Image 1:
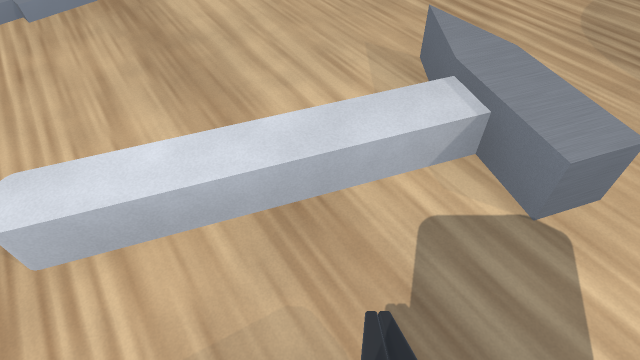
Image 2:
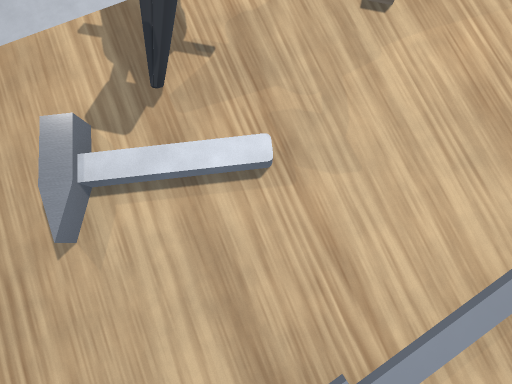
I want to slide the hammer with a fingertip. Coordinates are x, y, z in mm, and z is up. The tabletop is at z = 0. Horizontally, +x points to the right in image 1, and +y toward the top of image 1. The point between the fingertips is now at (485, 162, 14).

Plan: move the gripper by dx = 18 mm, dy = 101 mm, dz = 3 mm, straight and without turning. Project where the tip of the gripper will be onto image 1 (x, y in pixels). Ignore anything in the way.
(395, 82)

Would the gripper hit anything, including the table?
Yes.
